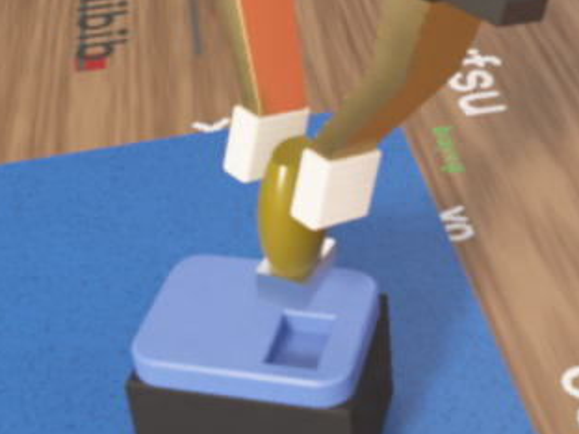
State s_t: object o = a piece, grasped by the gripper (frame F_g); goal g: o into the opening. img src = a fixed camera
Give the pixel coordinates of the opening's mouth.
[299, 339]
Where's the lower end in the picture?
[296, 283]
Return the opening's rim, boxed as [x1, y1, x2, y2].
[264, 311, 333, 368]
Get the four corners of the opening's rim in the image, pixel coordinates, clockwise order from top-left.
[284, 311], [333, 317], [315, 368], [264, 361]
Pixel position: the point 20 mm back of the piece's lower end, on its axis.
[295, 225]
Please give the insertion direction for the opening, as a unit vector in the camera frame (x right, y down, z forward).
[0.07, 0.84, 0.54]
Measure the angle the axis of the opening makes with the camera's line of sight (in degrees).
47.5
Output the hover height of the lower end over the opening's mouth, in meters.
0.0182
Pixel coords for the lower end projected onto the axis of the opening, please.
[294, 288]
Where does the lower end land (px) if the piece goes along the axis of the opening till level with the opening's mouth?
[302, 334]
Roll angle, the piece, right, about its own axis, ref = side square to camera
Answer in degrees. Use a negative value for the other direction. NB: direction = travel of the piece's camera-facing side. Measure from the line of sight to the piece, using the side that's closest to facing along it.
-26.1
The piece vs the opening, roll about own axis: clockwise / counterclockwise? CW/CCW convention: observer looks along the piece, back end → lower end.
Clockwise
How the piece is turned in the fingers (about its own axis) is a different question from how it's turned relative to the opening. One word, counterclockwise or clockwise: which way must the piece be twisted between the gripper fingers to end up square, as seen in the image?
clockwise
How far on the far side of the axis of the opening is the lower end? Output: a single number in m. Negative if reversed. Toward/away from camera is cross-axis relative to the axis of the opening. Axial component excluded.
0.0018
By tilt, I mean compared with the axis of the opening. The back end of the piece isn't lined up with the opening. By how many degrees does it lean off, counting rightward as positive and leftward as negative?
+3.9°
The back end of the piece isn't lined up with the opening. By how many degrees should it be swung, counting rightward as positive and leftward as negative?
-3.9°
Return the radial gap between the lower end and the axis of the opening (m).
0.0020
